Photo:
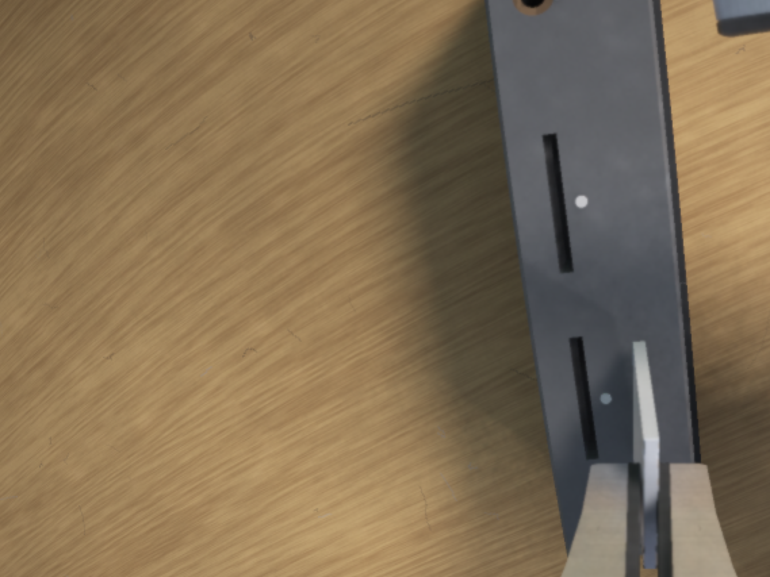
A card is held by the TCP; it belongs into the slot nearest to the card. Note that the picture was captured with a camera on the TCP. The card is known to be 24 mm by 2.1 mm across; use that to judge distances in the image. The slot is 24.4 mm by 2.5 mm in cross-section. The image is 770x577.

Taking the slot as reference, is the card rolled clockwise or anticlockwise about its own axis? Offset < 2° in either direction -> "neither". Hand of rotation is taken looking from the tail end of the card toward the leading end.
Clockwise

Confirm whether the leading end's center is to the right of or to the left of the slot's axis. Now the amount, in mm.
9.9 mm right

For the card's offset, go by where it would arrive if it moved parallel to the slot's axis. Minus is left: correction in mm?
-9.9 mm

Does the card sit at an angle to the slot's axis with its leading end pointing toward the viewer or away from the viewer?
Toward

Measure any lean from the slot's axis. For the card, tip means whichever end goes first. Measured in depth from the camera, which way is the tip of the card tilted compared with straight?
Toward the camera

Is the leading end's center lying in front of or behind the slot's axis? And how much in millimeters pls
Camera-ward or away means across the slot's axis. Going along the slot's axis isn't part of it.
1.4 mm in front

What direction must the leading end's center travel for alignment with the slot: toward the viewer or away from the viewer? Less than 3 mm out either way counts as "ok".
ok
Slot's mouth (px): (584, 400)
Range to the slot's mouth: 14.2 cm
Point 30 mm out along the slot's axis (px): (571, 475)
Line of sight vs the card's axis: 30°
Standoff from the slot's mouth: 1.7 mm
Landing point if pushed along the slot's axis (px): (638, 397)
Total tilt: 8°
